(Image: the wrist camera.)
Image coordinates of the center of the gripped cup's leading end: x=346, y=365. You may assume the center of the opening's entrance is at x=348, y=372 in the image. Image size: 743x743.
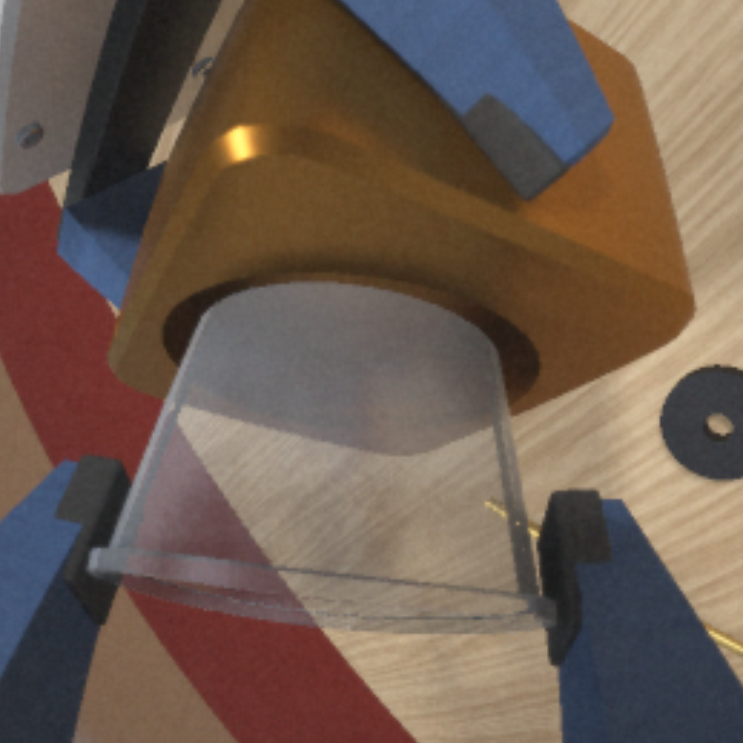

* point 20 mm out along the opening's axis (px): x=336, y=521
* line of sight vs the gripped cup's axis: 64.7°
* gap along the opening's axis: 2.3 mm
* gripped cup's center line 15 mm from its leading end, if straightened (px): x=335, y=487
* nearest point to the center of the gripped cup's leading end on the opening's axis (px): x=347, y=388
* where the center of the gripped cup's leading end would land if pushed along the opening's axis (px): x=348, y=348
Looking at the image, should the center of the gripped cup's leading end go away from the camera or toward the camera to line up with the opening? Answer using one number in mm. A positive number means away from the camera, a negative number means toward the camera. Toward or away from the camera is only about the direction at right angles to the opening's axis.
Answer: +7.6
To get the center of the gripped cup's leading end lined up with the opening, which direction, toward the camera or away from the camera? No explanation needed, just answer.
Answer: away
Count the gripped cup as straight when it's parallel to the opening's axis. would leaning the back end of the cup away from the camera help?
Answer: yes
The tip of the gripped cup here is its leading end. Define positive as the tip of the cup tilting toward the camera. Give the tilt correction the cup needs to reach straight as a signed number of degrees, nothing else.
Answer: 1.9
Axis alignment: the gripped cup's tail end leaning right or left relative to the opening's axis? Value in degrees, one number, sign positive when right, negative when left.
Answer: -1.1
